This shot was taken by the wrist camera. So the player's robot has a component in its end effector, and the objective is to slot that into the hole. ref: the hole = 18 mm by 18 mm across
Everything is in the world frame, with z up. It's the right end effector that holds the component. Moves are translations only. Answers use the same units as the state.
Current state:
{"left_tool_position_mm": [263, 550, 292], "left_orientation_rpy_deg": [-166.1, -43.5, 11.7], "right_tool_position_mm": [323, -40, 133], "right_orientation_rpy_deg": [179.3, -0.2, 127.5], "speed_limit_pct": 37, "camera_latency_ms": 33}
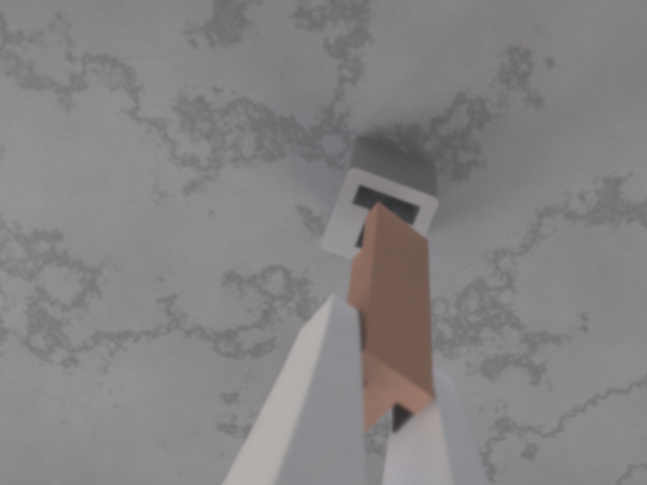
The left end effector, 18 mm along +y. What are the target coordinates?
[263, 568, 292]

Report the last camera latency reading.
33 ms
